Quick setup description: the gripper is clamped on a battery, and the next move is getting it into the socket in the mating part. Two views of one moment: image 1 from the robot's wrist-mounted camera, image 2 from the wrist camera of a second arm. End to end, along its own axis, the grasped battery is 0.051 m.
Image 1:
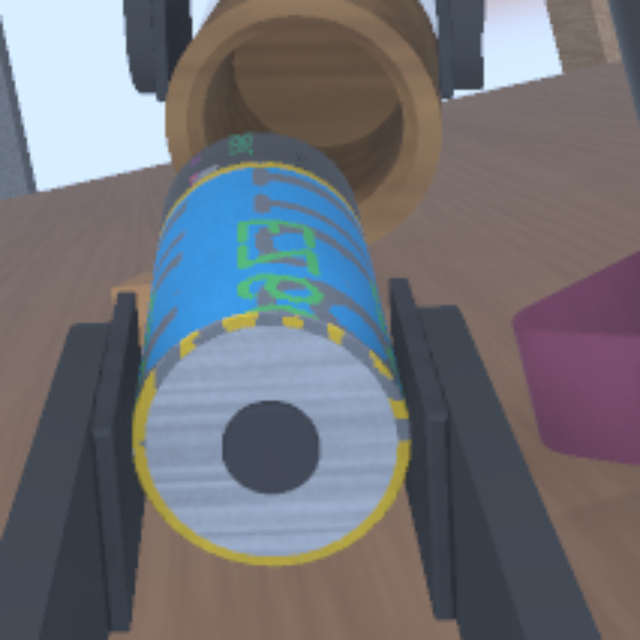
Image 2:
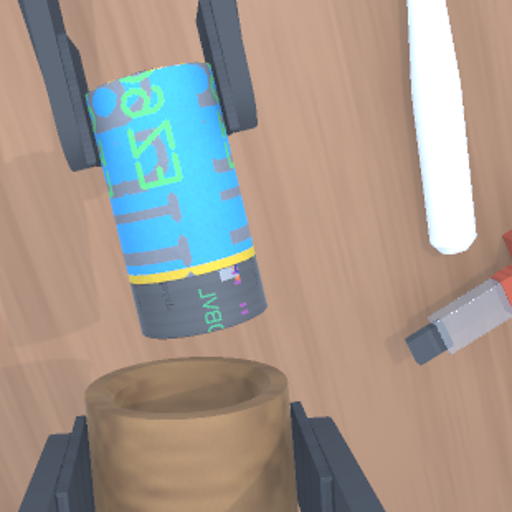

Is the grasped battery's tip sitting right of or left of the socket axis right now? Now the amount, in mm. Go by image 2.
right, 4.8 mm

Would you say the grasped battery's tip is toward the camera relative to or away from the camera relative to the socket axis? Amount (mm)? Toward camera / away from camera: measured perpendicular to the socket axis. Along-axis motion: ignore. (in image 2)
away, 10.1 mm

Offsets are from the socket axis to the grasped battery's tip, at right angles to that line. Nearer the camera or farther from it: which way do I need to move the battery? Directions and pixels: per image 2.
Nearer the camera.

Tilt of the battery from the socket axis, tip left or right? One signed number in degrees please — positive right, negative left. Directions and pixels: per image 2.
8.5

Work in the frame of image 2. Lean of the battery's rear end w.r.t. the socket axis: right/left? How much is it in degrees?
left, 8.5°

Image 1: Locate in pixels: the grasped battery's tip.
[260, 225]

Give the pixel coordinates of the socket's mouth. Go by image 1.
[300, 127]

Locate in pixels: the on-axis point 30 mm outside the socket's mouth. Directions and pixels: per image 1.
[274, 215]

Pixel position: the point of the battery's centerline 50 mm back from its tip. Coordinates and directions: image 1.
[270, 443]

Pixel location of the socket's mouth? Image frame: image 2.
[185, 383]

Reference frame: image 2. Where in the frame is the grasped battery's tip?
[204, 319]

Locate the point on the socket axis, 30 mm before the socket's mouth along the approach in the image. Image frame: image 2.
[171, 226]

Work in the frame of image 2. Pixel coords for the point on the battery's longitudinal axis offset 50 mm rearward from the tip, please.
[147, 79]

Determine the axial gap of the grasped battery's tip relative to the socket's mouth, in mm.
9.8 mm

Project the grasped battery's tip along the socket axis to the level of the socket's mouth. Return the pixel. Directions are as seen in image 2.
[208, 367]

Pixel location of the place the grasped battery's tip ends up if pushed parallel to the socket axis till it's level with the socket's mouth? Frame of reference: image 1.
[269, 196]

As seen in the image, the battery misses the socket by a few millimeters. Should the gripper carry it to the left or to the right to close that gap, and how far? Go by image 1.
To the right, 1.3 mm

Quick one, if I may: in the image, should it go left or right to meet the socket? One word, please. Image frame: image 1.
right

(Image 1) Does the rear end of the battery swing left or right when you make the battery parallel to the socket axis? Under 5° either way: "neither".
left
